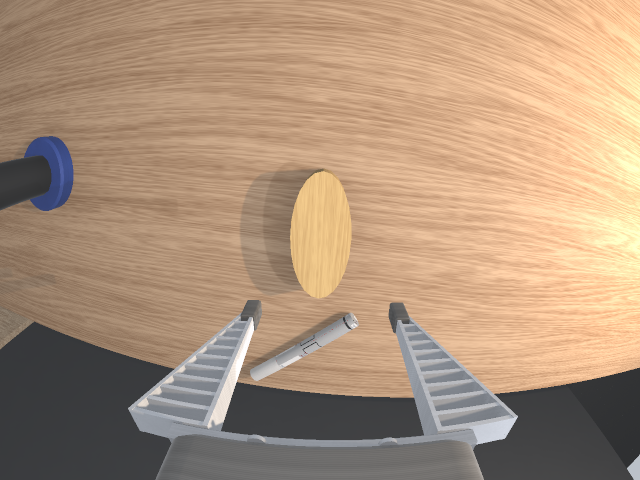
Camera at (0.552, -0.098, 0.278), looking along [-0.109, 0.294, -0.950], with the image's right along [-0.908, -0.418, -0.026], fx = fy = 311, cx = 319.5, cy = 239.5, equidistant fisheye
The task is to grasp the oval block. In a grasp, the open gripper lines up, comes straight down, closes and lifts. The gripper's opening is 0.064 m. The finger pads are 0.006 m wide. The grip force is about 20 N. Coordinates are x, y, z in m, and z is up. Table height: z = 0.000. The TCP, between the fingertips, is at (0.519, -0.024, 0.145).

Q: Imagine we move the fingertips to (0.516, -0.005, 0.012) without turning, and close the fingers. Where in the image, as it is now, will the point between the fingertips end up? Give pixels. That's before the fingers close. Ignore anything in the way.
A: (321, 252)

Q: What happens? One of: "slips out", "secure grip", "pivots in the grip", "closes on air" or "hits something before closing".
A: secure grip

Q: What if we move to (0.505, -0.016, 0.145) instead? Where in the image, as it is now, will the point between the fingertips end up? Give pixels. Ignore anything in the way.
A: (342, 332)

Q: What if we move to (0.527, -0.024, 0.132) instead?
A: (310, 291)

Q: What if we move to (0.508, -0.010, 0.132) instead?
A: (332, 325)

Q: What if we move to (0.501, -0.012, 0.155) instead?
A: (347, 352)
